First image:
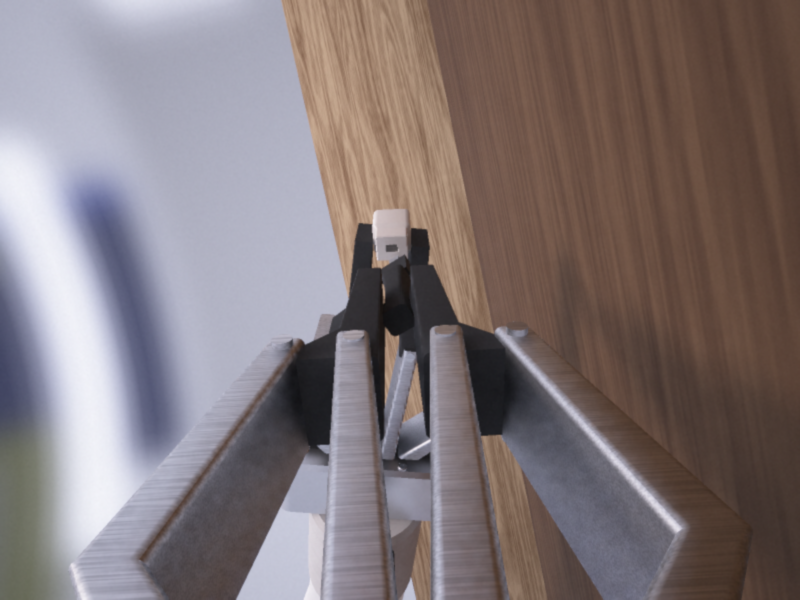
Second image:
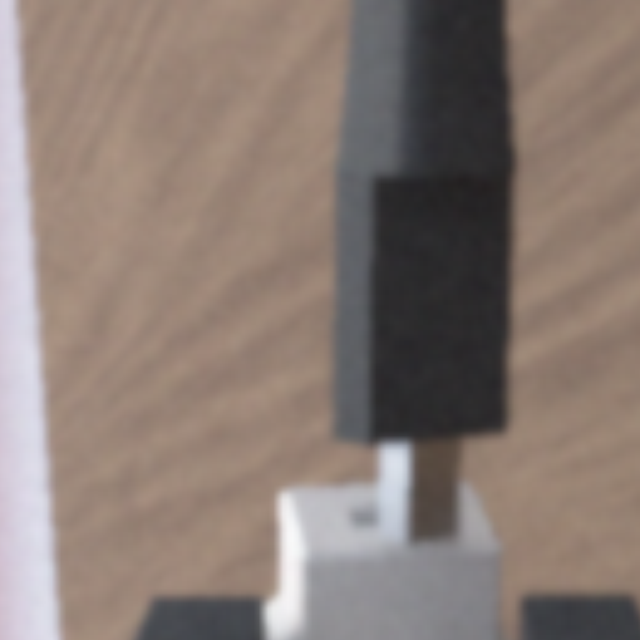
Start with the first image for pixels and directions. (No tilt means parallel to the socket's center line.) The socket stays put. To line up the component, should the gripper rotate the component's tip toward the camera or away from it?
Rotate the tip 13° toward the camera.
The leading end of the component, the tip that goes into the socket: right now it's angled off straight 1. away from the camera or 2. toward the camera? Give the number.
1
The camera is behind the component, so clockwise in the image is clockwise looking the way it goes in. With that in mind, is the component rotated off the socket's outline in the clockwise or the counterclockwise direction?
It's rotated off in the counterclockwise direction.
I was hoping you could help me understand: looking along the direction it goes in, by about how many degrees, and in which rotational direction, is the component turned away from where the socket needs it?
29° counterclockwise
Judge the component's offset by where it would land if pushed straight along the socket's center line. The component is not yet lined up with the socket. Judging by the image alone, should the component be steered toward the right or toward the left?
Toward the left
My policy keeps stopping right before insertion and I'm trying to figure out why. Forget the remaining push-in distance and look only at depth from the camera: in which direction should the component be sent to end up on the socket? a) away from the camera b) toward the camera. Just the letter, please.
b
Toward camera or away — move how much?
5.1 mm toward the camera.
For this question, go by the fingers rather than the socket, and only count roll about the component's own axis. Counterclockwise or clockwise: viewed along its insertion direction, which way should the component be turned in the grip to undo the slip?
It should be turned clockwise in the grip.
